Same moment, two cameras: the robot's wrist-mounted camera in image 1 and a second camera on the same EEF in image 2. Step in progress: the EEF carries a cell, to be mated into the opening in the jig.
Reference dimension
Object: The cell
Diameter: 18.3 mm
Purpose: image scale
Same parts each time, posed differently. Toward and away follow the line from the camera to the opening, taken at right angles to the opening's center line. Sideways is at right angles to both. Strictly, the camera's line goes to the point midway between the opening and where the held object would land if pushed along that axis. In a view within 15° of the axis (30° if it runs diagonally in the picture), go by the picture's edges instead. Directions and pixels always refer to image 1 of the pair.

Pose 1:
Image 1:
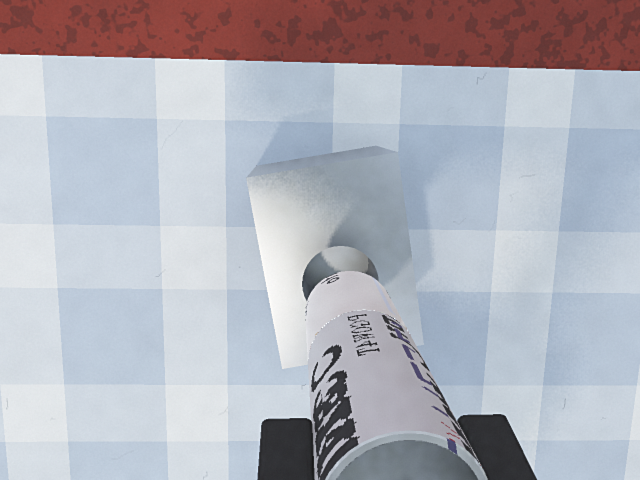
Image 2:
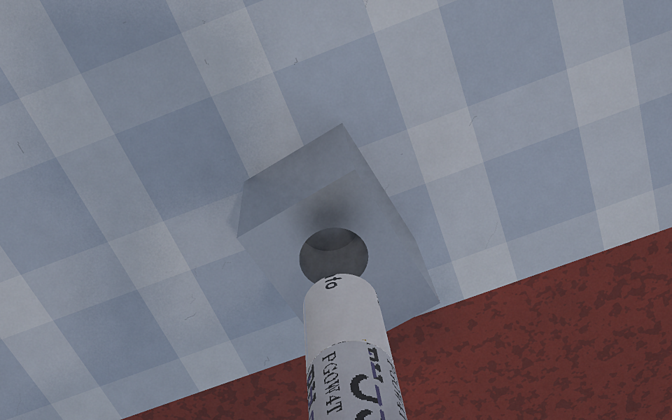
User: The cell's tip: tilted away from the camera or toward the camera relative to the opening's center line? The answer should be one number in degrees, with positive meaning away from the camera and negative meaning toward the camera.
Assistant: 0
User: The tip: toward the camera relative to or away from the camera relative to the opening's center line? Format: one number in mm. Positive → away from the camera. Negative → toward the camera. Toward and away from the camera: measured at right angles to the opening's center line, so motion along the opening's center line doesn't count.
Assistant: 0
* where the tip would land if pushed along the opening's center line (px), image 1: (340, 283)
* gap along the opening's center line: 23 mm

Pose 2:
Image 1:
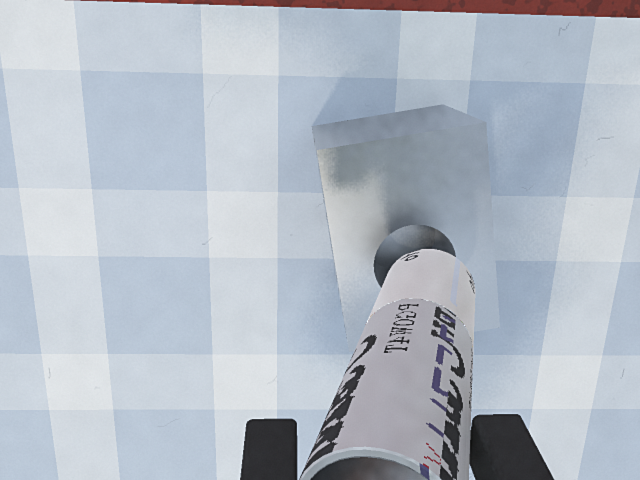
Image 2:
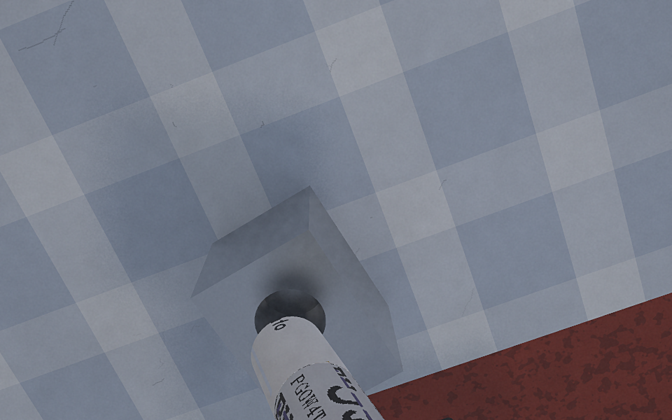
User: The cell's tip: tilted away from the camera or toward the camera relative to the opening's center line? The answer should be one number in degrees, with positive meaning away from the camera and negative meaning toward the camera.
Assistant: 9
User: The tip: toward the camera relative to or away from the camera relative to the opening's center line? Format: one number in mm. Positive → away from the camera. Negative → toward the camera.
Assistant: 0
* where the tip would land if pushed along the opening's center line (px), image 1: (415, 264)
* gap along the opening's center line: 15 mm

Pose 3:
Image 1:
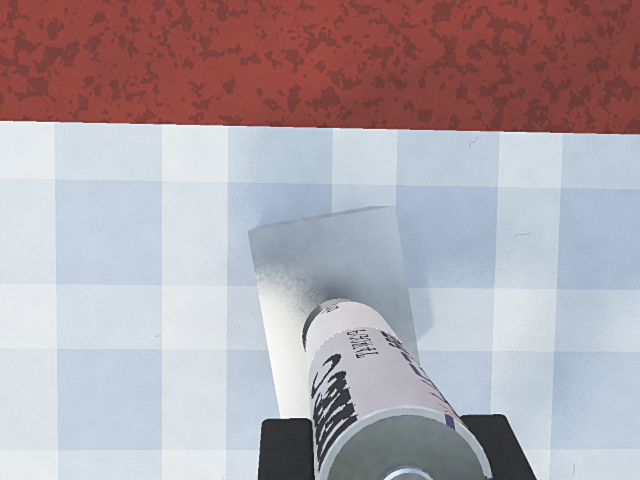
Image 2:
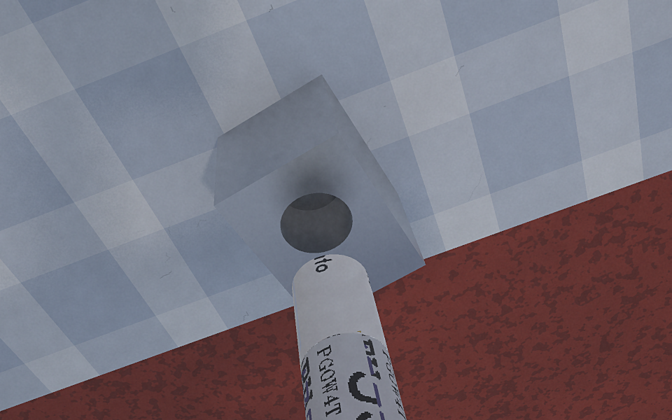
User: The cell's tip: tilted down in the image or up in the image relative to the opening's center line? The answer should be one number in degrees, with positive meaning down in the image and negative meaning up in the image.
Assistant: 0
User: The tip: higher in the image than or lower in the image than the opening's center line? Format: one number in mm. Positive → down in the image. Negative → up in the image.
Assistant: -3
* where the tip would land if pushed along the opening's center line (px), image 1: (340, 323)
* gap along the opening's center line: 21 mm

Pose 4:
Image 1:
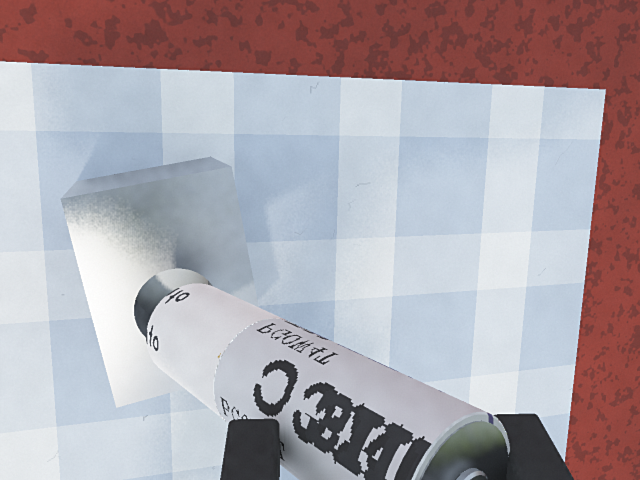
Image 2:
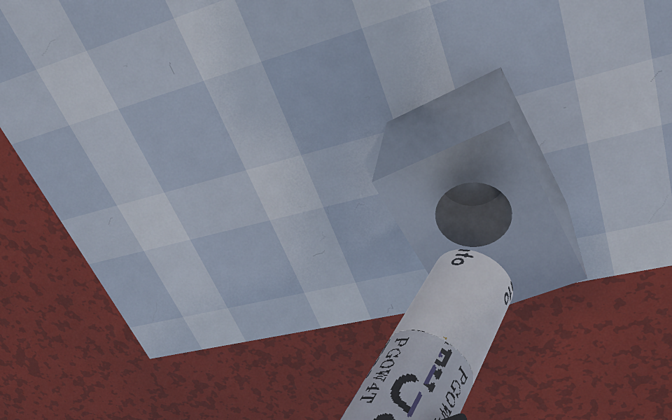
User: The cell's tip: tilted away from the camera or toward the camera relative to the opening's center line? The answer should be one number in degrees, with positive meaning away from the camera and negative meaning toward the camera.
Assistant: -4
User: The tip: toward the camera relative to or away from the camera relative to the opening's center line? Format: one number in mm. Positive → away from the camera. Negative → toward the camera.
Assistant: -3
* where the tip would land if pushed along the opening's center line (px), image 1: (181, 296)
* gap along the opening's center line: 23 mm

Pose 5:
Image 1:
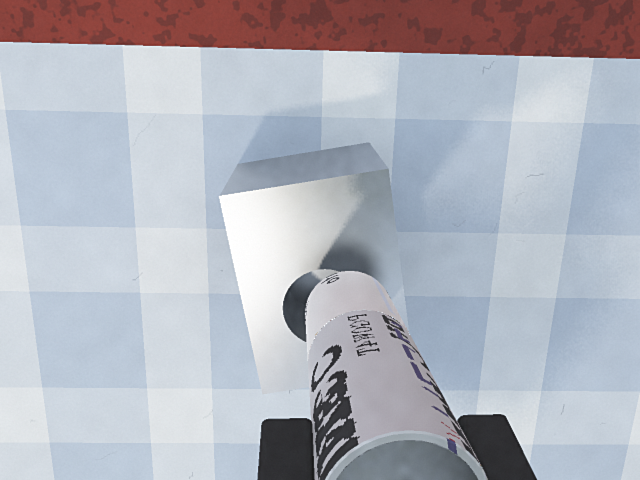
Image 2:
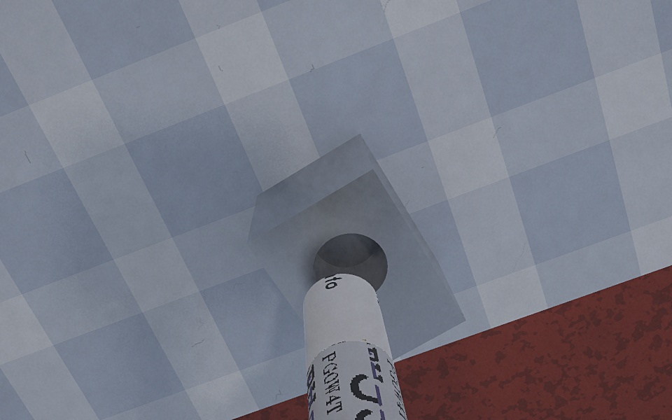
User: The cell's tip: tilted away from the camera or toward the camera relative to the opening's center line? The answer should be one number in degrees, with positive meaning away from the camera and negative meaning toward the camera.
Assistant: 6
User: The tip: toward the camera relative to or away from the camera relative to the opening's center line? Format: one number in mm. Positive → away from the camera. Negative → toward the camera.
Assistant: -3
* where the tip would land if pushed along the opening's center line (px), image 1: (345, 293)
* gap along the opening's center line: 10 mm
